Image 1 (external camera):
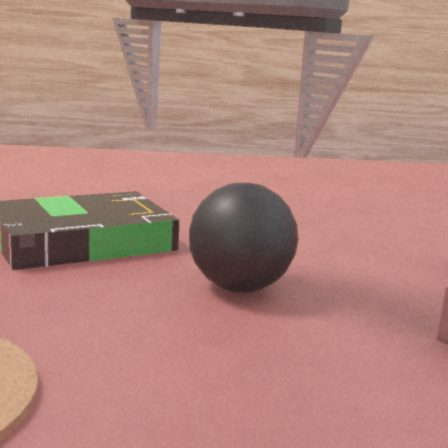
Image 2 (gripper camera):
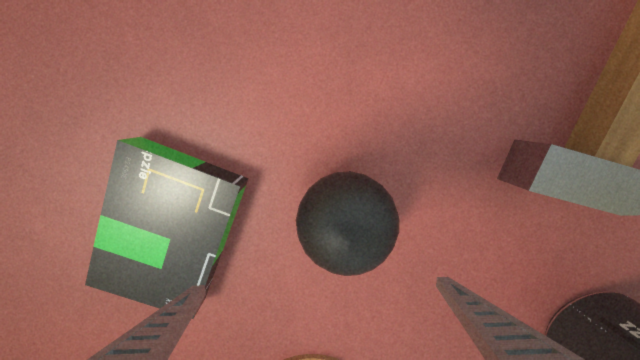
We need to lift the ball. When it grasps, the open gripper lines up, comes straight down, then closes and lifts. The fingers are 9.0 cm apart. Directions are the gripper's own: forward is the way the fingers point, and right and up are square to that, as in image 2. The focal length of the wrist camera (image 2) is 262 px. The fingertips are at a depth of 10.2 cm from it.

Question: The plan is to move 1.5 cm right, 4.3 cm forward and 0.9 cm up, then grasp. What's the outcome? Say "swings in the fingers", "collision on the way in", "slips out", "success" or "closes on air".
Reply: success
